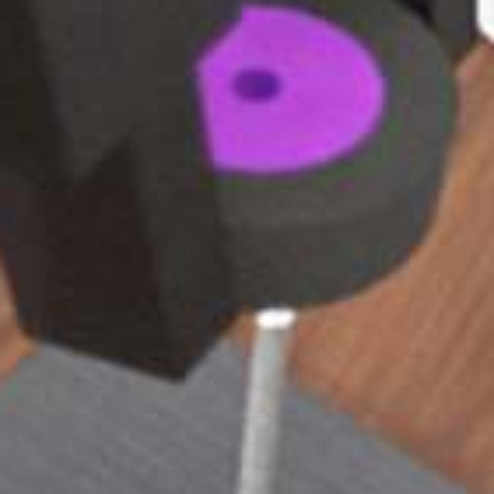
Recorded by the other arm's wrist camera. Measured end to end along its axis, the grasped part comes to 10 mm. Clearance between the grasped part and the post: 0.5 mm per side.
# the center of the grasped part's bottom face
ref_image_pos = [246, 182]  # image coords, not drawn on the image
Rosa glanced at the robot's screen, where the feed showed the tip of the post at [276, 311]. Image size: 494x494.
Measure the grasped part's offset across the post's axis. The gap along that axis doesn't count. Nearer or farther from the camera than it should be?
nearer
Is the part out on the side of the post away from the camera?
No
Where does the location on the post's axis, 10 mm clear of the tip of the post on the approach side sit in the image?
[285, 231]
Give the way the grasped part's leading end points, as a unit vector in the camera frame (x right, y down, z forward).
[0.00, 0.55, 0.84]
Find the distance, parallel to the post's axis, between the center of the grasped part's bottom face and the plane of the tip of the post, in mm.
19.0 mm
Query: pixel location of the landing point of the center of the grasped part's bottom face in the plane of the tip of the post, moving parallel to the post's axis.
[232, 340]
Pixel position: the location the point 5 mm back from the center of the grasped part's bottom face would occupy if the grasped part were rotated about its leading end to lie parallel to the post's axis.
[250, 134]
